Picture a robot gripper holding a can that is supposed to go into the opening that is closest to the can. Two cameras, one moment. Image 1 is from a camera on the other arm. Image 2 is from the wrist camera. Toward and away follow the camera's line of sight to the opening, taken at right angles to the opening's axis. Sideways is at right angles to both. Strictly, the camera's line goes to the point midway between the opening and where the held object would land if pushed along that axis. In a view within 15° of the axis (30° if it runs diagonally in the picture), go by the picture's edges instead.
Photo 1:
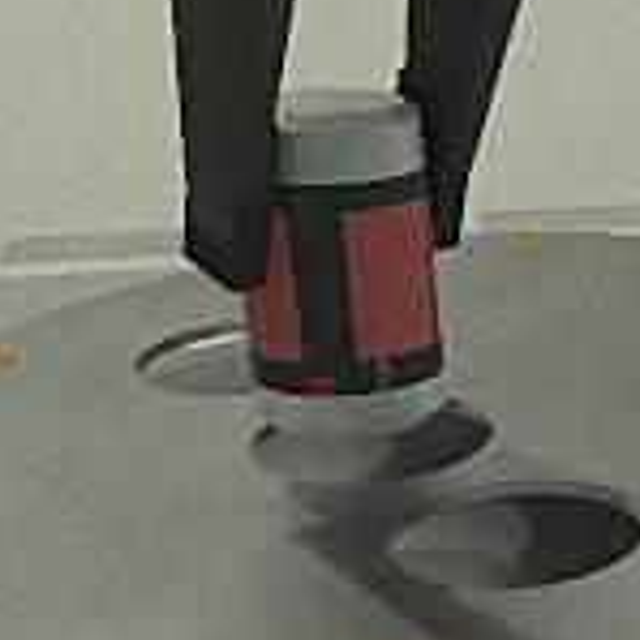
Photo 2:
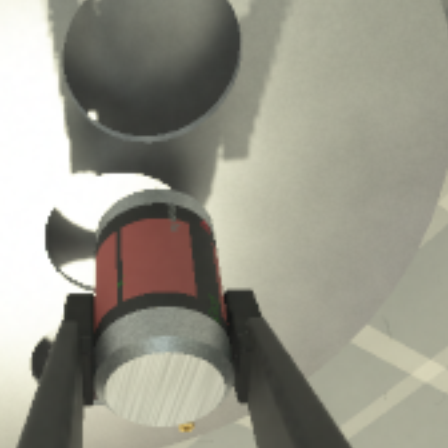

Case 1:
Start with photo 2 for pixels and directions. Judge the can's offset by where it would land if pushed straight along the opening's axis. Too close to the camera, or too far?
Too close.
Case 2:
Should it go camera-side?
No.
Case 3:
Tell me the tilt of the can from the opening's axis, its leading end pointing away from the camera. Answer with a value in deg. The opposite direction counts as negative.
-3
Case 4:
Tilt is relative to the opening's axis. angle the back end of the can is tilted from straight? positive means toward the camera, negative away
-3°
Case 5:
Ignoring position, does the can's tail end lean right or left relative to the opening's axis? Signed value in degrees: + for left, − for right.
4
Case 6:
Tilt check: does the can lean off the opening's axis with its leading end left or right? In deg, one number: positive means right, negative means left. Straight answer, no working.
4
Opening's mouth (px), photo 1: [373, 436]
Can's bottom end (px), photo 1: [354, 415]
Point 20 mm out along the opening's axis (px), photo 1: [357, 312]
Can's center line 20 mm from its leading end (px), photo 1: [339, 281]
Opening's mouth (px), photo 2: [118, 238]
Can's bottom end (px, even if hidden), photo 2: [154, 231]
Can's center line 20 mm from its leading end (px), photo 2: [158, 294]
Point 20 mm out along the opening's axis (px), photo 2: [125, 293]
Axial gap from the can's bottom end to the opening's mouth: 7.8 mm
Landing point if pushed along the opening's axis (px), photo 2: [150, 210]
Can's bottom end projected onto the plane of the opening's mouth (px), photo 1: [361, 464]
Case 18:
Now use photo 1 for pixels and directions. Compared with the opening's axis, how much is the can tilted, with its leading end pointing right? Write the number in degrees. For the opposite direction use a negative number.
-1
